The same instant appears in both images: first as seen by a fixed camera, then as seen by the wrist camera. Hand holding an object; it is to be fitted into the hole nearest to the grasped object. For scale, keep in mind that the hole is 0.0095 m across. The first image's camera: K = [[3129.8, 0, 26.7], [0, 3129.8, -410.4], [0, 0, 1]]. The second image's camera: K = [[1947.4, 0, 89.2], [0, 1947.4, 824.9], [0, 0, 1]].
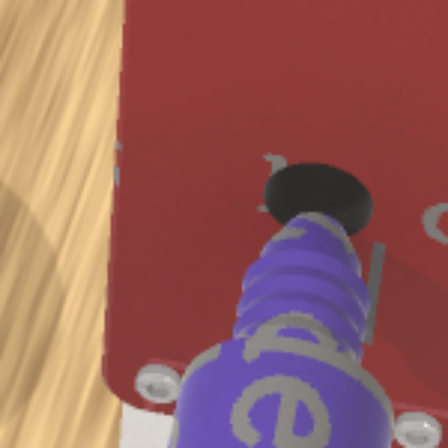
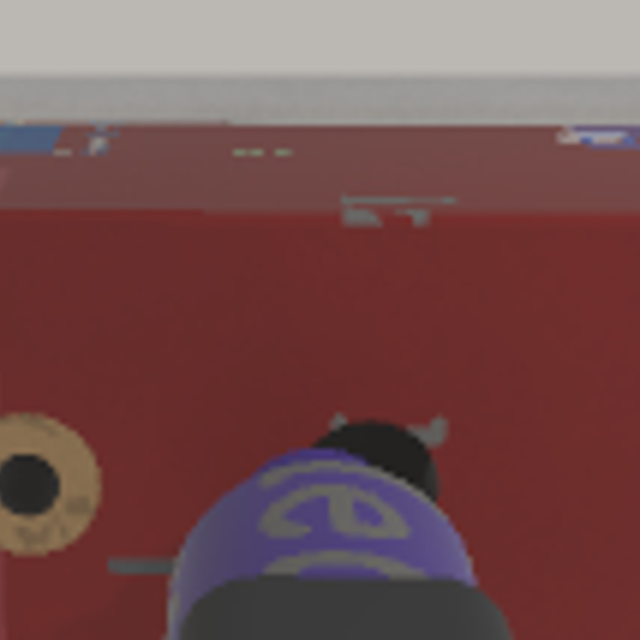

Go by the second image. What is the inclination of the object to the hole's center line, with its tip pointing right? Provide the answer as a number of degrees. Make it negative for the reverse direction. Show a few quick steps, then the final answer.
Tip at [310, 492]
10 mm back along its center line: [315, 548]
If it were straight, that would be at [315, 548]
The difference has a component of 0.0 px right
At about 16.33 px/mm, that's 0.0 / 16.33 = 0.0 mm
Its tail end leans asin(0.0 / 10) = 0° that way
Answer: 0

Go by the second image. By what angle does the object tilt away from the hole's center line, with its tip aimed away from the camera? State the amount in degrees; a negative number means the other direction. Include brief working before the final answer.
Tip at [310, 492]
10 mm back along its center line: [315, 548]
If it were straight, that would be at [315, 548]
The difference has a component of 0.0 px toward the camera
At about 15.16 px/mm, that's 0.0 / 15.16 = 0.0 mm
Its tail end leans asin(0.0 / 10) = 0° that way
Answer: 0
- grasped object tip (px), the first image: [316, 231]
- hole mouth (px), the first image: [318, 201]
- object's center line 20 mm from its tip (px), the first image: [284, 417]
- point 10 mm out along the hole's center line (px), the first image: [302, 291]
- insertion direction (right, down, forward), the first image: [0.20, -0.59, 0.78]
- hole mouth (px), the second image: [366, 489]
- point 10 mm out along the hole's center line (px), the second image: [375, 545]
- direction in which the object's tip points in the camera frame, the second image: [0.07, -0.49, 0.87]
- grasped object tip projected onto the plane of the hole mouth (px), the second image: [310, 491]
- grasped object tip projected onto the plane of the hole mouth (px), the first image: [317, 230]
